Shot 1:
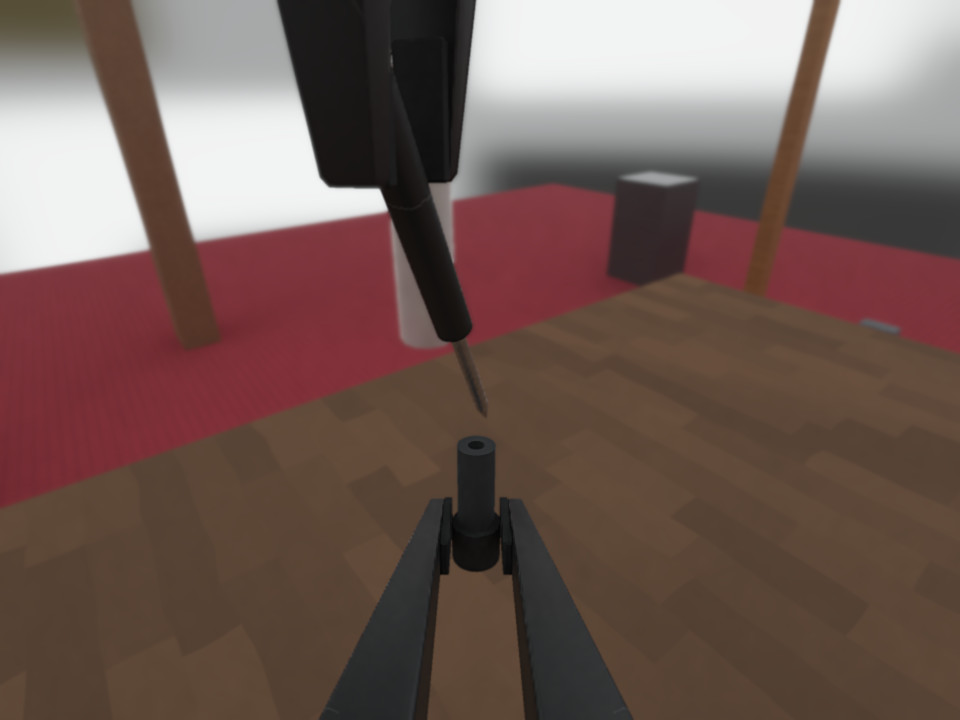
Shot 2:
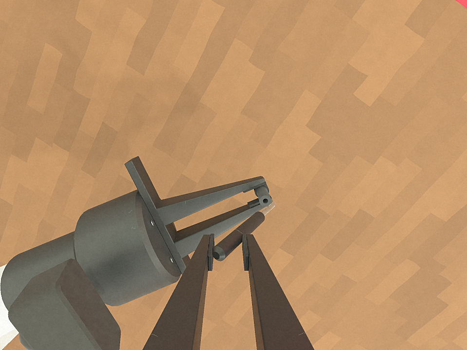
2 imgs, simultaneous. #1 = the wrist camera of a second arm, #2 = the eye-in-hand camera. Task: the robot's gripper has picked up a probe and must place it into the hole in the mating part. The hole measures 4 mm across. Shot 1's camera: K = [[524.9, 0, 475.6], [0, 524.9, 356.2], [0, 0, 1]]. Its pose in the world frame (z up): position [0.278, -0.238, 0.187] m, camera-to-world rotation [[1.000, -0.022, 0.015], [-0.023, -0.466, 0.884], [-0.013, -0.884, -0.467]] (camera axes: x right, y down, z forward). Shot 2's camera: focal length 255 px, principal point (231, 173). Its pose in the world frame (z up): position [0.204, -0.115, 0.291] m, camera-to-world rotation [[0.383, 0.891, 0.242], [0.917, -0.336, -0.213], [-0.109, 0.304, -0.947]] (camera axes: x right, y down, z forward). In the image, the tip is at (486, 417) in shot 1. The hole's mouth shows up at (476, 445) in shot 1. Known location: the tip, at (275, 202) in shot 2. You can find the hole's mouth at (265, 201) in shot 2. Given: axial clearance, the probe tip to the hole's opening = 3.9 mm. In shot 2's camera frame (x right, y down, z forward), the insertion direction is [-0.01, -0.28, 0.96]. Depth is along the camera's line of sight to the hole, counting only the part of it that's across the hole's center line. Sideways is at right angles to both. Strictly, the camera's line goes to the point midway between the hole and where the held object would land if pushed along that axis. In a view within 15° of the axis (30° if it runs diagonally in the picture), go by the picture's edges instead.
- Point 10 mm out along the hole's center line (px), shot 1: (476, 406)
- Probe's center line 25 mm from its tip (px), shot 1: (461, 348)
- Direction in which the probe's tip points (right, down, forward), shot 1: [0.22, 0.66, 0.72]
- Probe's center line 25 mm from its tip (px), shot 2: (262, 214)
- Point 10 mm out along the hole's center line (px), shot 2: (267, 206)
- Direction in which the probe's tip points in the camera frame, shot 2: [0.48, -0.20, 0.85]
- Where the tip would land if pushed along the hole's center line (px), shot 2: (274, 200)
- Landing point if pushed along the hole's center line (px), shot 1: (485, 431)

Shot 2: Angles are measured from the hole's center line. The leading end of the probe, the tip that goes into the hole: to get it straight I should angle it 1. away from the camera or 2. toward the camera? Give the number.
2

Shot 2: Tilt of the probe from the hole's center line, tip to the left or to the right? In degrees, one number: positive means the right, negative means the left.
26
